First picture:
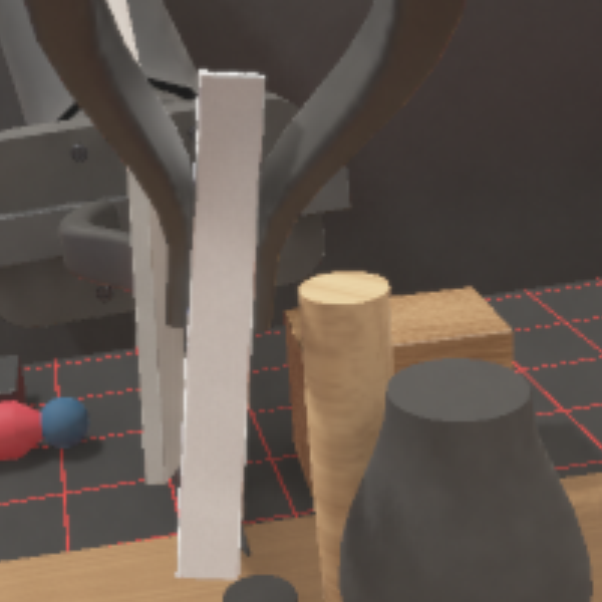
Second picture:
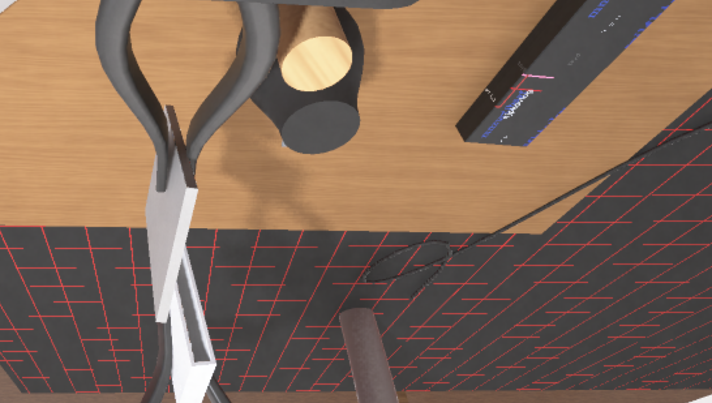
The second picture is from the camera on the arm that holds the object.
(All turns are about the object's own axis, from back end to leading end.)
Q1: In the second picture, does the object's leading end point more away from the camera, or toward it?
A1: Away
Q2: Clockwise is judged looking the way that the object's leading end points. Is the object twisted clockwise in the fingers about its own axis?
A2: No
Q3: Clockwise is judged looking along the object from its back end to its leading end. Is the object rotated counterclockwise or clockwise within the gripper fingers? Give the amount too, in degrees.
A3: Counterclockwise, 6°
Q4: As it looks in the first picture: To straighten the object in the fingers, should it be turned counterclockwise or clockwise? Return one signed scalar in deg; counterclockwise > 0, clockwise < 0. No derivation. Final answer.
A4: 6
